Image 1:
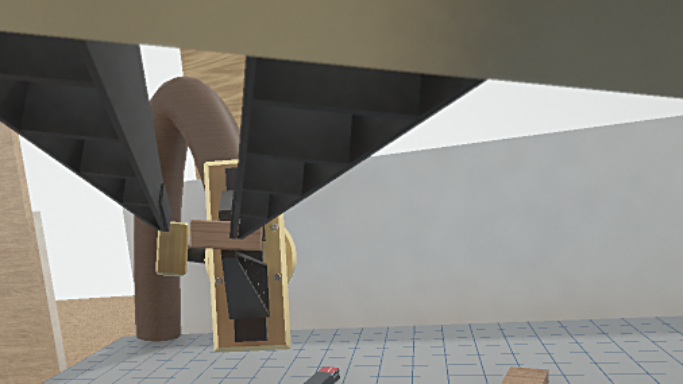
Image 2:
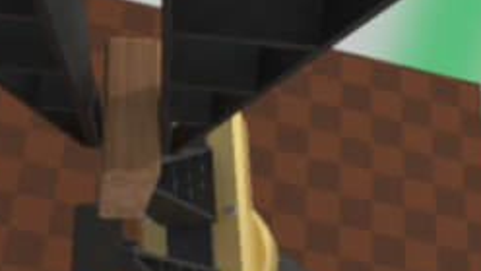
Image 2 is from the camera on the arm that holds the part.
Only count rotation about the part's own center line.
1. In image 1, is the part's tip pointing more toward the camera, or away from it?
toward
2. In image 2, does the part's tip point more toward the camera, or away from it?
away
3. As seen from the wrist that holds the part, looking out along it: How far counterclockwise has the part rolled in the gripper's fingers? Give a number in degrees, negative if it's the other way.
6
